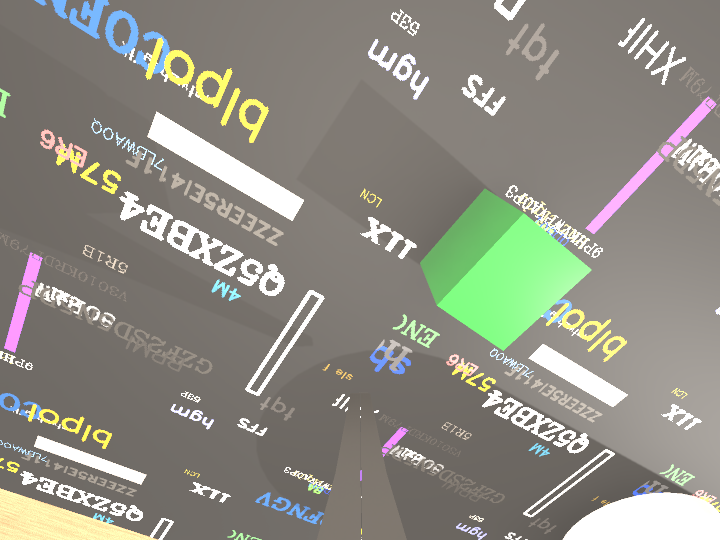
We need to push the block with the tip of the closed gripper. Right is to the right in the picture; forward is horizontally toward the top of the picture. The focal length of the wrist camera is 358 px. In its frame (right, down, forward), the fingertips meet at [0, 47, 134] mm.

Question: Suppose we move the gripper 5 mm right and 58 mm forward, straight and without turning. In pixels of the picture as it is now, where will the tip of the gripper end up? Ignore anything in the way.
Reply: [376, 251]

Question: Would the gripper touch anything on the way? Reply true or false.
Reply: false

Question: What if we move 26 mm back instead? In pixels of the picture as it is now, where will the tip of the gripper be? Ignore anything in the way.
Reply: [360, 444]

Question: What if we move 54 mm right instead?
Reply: [502, 395]
